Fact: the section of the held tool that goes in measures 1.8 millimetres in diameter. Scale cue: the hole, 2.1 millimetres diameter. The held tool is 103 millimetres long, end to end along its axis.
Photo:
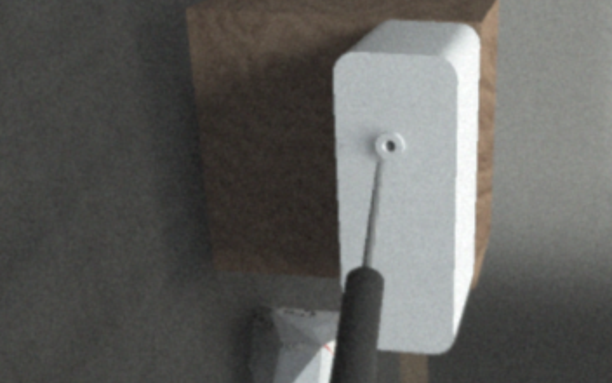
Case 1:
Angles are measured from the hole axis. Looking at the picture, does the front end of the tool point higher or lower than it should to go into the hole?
higher
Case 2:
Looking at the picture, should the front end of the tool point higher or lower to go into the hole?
lower
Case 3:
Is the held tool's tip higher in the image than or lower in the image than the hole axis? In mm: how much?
0 mm
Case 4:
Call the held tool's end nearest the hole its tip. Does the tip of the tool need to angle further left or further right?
Further right
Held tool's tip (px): [381, 158]
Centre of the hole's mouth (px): [389, 146]
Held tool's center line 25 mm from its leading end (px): [372, 229]
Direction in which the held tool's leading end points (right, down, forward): [0.00, -0.65, 0.76]
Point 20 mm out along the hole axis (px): [368, 176]
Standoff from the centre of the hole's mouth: 8 mm
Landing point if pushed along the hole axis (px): [389, 146]
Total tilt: 15 deg
